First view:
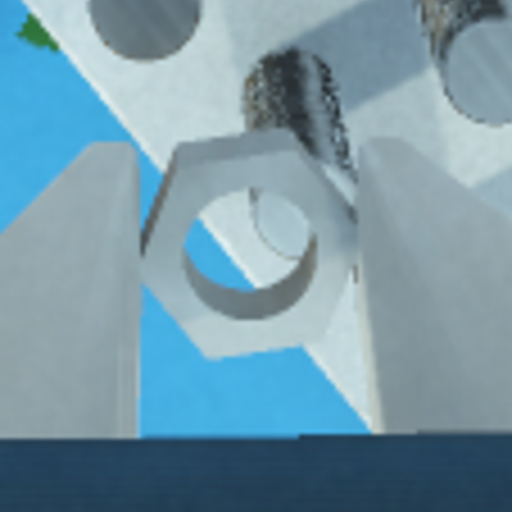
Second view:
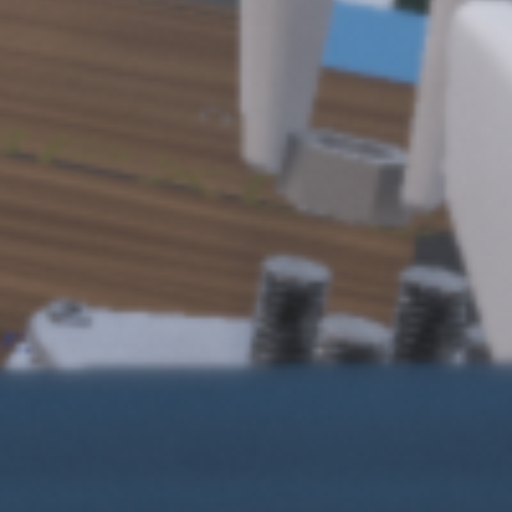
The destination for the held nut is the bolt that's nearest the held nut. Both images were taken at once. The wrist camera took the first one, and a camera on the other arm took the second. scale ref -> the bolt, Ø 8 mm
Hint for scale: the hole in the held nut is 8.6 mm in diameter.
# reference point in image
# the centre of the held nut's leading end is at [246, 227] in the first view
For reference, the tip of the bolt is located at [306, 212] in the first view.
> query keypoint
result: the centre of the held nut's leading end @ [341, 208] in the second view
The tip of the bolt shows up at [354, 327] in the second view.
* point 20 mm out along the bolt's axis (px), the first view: [321, 321]
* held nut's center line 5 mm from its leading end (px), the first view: [249, 248]
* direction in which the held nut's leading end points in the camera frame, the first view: [-0.01, -0.23, 0.97]
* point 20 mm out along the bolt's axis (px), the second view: [388, 146]
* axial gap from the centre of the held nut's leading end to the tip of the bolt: 11 mm
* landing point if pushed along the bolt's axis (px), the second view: [322, 308]
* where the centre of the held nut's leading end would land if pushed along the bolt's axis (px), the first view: [242, 170]
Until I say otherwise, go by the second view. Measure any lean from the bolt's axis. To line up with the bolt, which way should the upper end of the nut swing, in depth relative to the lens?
Toward the lens
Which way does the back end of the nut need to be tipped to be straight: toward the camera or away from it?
The back end needs to be tipped toward the camera.
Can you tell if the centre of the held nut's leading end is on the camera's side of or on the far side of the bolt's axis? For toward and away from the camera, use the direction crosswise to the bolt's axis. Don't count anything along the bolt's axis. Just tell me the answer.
far side
